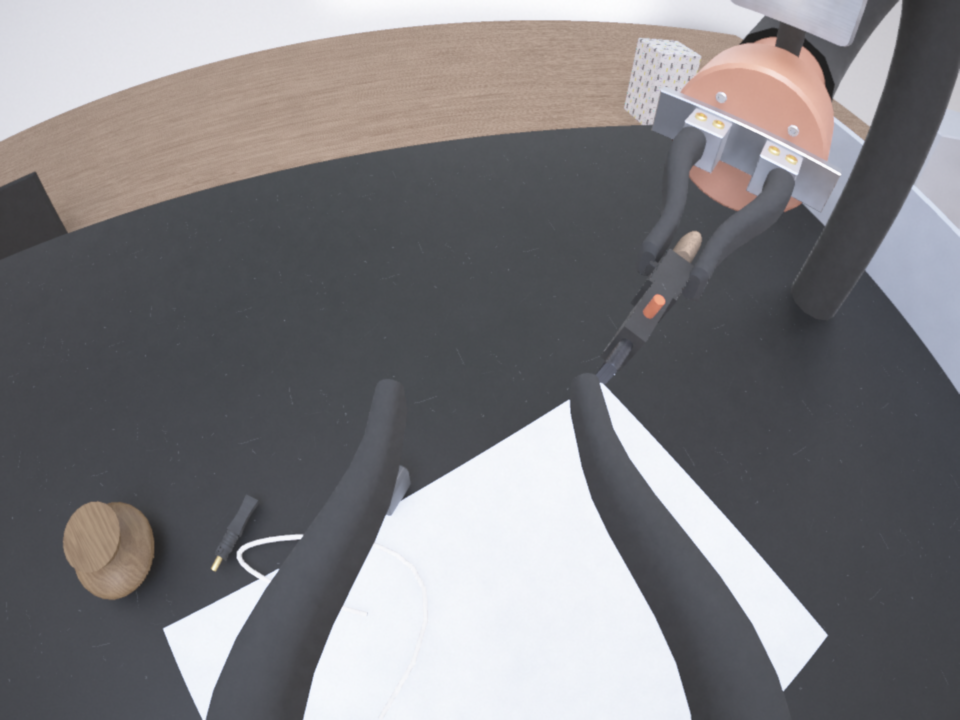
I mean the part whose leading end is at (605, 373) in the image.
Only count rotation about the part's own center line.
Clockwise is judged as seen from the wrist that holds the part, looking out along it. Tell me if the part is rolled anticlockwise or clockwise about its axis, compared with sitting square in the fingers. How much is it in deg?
anticlockwise, 12.2°
